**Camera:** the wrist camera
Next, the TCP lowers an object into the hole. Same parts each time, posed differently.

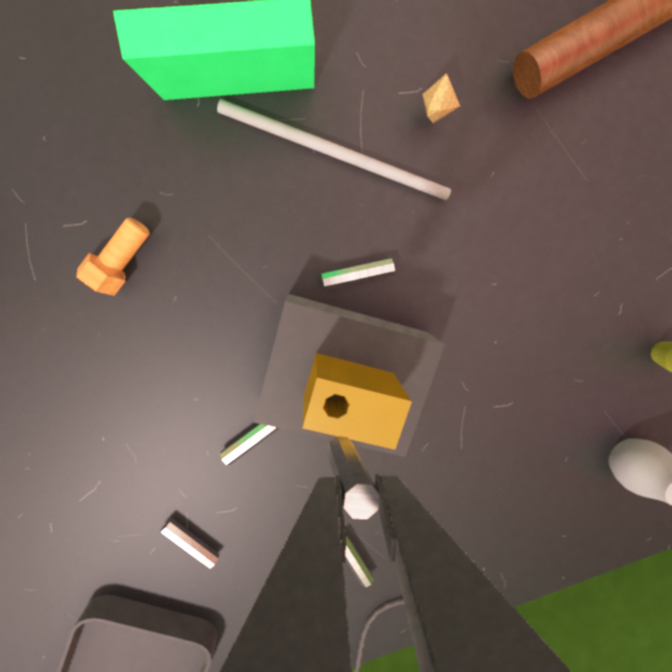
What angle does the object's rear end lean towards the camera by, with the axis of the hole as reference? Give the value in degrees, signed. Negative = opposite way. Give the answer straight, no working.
8
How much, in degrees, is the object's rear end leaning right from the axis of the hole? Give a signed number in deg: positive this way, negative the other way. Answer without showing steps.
5
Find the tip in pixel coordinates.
[340, 449]
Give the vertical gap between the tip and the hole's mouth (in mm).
29.3

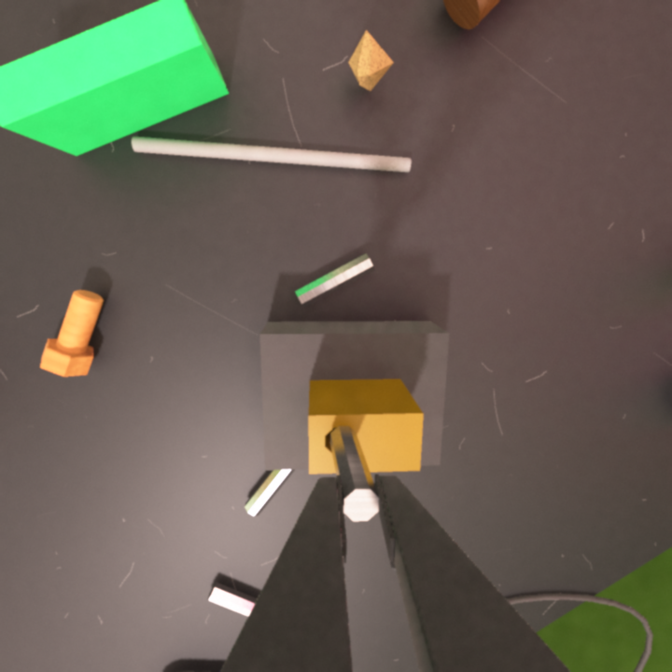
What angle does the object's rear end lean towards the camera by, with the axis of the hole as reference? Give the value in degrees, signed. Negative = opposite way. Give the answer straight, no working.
1
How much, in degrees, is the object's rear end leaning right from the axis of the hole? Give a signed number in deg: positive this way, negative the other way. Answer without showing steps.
3
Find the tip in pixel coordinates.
[343, 438]
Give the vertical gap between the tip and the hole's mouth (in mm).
2.4
